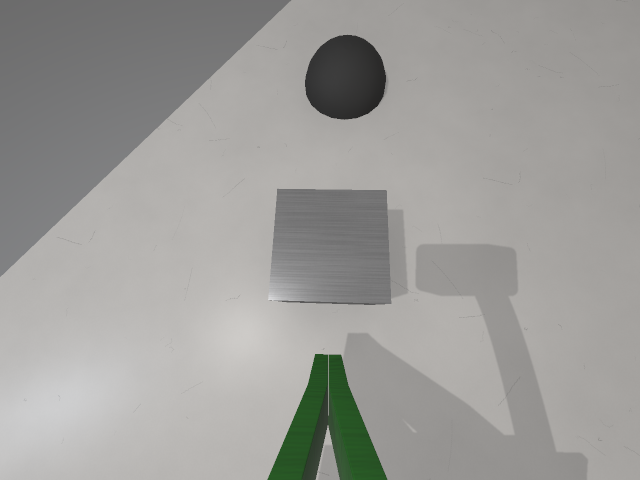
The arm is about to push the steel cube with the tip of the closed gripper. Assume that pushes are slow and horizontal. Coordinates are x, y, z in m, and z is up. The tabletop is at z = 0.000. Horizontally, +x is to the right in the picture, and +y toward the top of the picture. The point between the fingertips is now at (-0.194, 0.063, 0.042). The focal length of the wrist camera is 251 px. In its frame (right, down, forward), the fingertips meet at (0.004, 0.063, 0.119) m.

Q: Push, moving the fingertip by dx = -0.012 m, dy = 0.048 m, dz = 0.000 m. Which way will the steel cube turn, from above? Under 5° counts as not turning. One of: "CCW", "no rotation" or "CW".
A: CW

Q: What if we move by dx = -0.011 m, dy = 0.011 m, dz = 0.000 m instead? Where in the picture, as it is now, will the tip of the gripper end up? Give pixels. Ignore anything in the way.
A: (304, 349)

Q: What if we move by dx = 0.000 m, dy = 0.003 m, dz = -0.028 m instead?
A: (328, 355)
